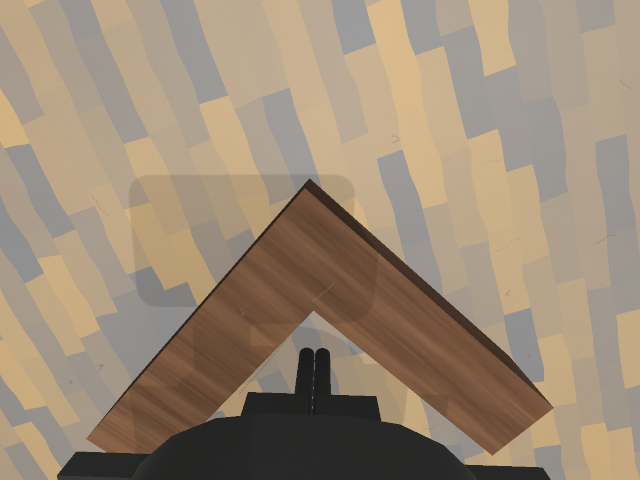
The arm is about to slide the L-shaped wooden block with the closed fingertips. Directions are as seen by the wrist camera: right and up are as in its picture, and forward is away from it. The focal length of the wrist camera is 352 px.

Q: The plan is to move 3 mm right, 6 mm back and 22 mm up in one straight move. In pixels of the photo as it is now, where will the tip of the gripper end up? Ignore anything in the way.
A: (324, 298)

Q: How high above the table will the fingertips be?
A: 9 mm

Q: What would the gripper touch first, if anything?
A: The L-shaped wooden block
